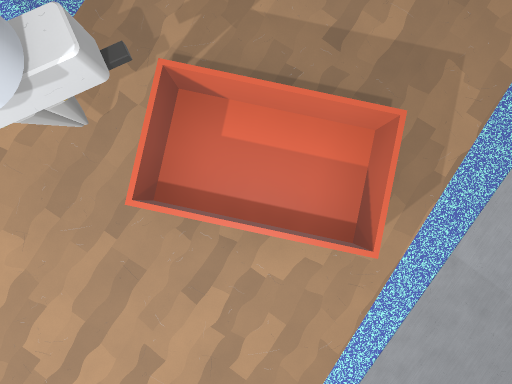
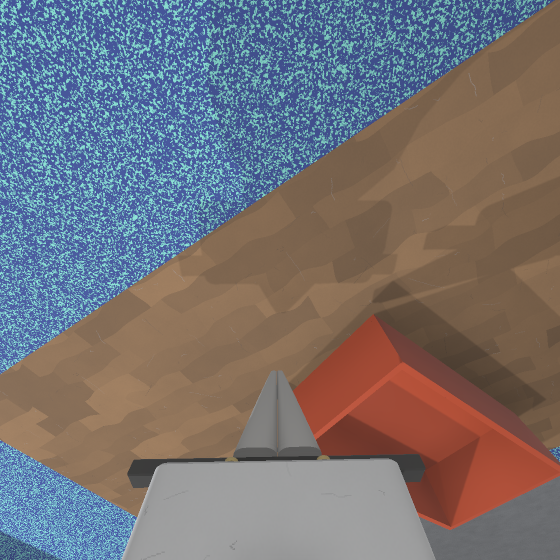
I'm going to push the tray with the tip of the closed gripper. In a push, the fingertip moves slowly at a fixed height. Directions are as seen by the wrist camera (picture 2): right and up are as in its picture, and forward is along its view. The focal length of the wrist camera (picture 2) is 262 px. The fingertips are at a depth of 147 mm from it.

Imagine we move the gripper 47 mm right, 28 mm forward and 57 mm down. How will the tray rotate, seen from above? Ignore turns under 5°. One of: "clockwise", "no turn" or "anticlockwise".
anticlockwise
